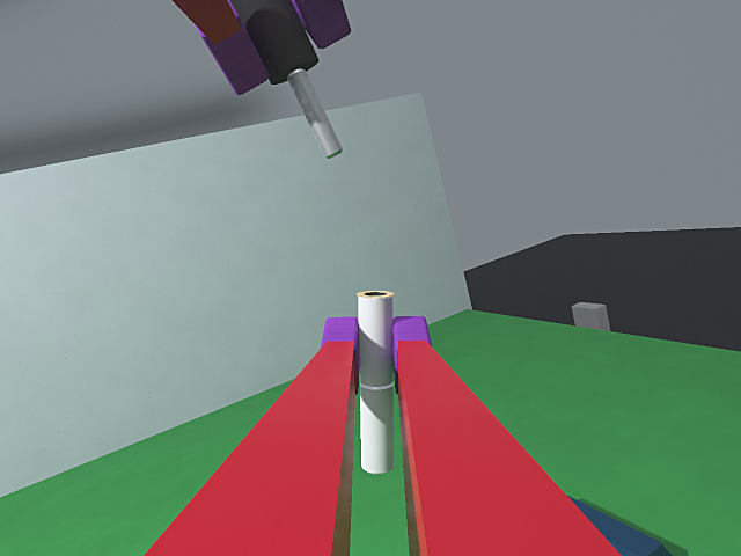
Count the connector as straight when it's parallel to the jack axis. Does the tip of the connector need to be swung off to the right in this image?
No.
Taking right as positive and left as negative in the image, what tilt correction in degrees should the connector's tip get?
-25°
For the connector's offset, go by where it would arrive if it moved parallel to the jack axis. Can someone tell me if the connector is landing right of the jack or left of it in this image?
It's landing left of it.
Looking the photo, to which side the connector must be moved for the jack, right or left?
Right
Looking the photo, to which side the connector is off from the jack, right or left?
Left
